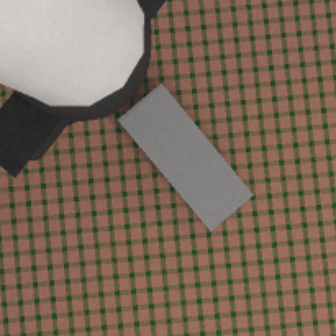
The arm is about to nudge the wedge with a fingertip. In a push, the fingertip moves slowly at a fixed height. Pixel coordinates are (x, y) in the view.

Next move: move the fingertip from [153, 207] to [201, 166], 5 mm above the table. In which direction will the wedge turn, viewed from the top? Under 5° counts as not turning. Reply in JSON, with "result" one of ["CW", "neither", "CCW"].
{"result": "CCW"}
